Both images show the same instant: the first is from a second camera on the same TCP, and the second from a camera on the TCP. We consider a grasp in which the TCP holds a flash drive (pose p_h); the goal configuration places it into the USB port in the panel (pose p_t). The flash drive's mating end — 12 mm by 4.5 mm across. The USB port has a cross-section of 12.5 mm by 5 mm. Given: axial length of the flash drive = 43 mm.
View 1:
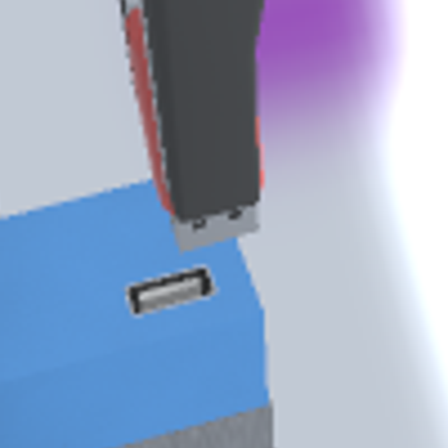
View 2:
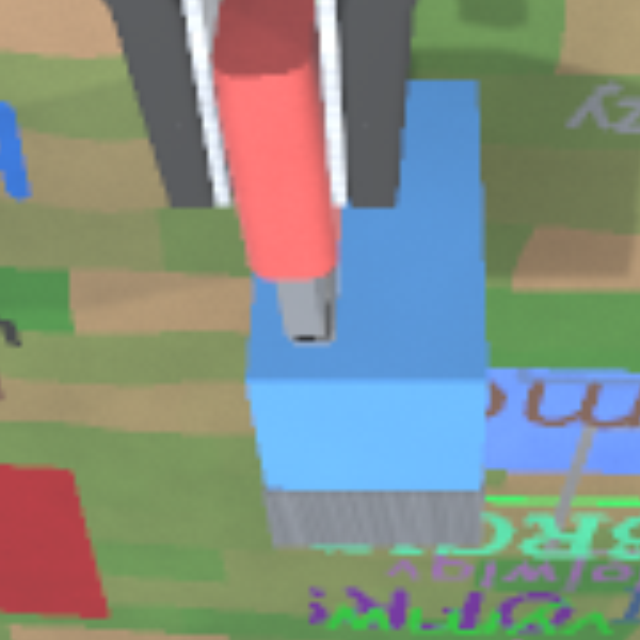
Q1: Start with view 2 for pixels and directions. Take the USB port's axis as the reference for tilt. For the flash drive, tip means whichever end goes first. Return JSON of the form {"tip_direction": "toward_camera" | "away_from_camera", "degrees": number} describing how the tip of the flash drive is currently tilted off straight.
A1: {"tip_direction": "toward_camera", "degrees": 2.5}

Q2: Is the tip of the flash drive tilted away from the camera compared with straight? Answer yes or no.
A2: no

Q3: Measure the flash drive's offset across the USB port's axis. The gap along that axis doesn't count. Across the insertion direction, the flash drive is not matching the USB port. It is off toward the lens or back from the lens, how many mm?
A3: Toward the lens, 7.9 mm.

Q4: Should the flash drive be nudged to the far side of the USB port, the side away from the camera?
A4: Yes

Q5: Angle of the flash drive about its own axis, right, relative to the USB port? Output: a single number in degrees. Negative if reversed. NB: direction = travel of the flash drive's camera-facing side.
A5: -0.2

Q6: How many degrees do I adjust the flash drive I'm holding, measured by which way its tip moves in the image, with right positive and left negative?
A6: -1.9°
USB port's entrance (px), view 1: [170, 290]
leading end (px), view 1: [215, 230]
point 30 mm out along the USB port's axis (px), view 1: [151, 161]
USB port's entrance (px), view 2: [314, 300]
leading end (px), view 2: [306, 298]
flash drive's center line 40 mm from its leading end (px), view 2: [267, 51]
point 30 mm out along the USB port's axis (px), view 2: [298, 146]
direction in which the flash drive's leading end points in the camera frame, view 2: [0.04, 0.63, 0.77]
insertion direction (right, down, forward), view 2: [0.00, 0.60, 0.80]
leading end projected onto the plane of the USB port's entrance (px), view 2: [312, 351]
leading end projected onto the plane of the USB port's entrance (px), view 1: [220, 276]
